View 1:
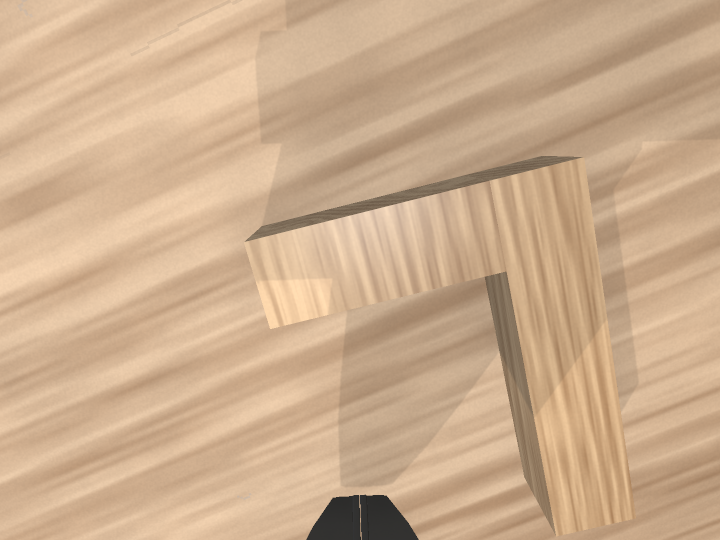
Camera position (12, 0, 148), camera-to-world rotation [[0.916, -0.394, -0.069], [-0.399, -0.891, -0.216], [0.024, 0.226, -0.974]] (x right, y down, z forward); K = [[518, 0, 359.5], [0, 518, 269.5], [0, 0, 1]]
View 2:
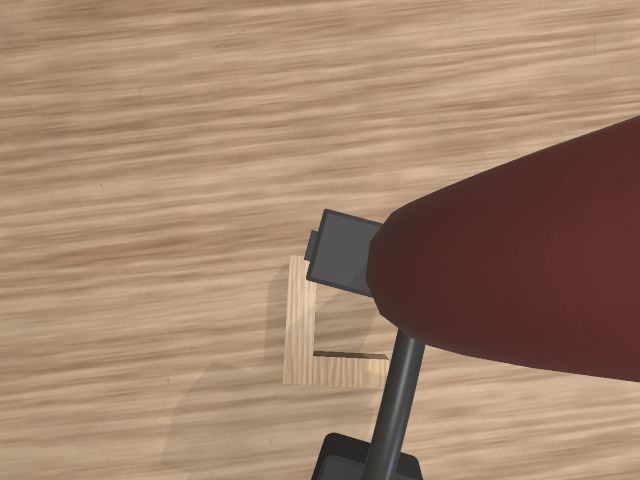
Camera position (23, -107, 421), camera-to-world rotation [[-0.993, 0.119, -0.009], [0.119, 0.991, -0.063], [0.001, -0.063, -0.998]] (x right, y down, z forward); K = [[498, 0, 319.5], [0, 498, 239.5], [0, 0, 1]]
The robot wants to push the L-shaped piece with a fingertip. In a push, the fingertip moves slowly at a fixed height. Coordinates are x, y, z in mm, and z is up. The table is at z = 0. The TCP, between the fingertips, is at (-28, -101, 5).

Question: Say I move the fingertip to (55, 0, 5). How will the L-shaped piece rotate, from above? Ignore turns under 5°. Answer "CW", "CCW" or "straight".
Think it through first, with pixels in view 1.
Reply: The push goes from (359, 502) to (494, 82).
In view 1, it goes mostly up.
The center of mass is at (485, 309). Projected to the push's height, it's at (478, 300).
The push's line passes left of the center of mass.
Pushing up, left of the center of mass, turns it clockwise.
Answer: CW

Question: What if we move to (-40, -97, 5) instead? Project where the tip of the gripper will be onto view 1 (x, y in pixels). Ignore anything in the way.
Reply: (319, 504)

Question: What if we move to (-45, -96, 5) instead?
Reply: (303, 507)
